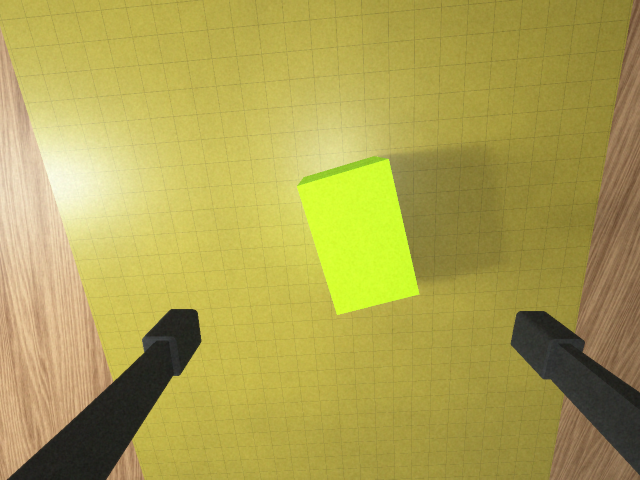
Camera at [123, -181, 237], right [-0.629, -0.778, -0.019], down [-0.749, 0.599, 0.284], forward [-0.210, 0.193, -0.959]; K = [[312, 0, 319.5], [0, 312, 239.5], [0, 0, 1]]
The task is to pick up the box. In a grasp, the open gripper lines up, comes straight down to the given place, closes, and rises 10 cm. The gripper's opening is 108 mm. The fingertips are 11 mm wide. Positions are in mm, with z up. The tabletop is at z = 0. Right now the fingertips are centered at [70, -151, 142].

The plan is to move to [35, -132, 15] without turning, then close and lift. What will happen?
It slips out as the fingers close.
